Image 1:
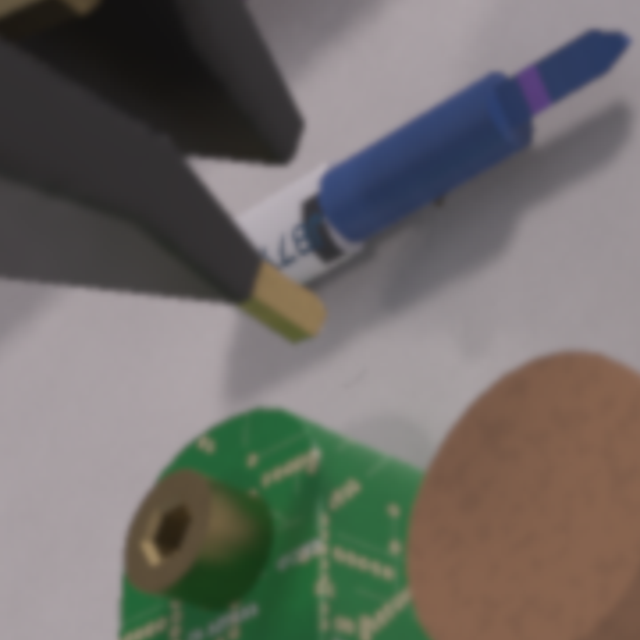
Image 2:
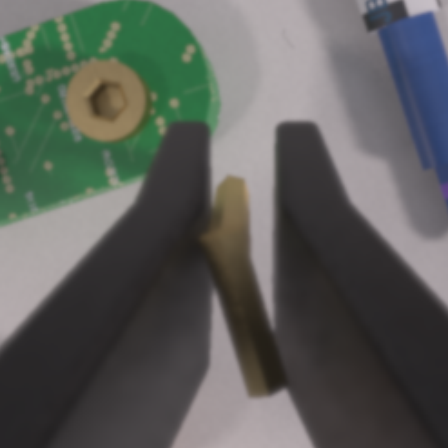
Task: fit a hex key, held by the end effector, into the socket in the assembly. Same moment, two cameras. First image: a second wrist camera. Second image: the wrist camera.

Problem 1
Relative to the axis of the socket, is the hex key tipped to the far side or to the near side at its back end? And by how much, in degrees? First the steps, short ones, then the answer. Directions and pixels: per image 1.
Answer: If it were straight, the hex key would be seen about 56° from end-on
It's seen about 50° from end-on
Its back end leans 56 - 50 = 6° to the near side, so its leading end points to the far side
=> near side, 6 deg

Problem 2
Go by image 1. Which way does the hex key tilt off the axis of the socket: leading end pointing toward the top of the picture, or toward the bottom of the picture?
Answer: down

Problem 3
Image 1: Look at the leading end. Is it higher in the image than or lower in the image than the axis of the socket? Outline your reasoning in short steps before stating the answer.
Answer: Leading end at (307, 322), socket at (166, 530)
Gap along the axis ≈ 0.4 mm
Pushed straight in, it lands at (311, 324)
Its miss has a component of 246.0 px toward the top of the picture
Scale that way ≈ 12.44 px/mm
Offset = 246.0 / 12.44 = 19.8 mm
=> higher

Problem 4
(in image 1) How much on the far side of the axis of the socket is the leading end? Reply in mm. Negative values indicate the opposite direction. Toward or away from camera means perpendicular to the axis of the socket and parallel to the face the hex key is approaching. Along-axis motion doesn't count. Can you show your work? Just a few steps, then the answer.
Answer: Image 1: leading end at (307, 322), socket at (166, 530)
Image 2: leading end at (232, 190), socket at (105, 100)
Let g be the gap along the axis, d the offset away from image 1's camera, and s the offset downward in image 1
s ≈ -19.8 mm
In image 1 it looks -3.4 mm out along the axis: 0.84 g + 0.55 d + 0.04 s = -3.4
In image 2 it looks 4.8 mm across the axis (down is positive): -1.0 d + 0.03 s = 4.8
Solving: g = 0.4 mm, d = -5.4 mm
=> -5.4
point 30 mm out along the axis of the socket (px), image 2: (42, 75)
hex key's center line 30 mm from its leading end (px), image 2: (229, 238)
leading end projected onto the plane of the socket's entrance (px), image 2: (233, 190)

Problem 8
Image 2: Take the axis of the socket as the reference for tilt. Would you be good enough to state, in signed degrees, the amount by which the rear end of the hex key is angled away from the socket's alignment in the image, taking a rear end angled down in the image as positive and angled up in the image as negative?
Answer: +8°
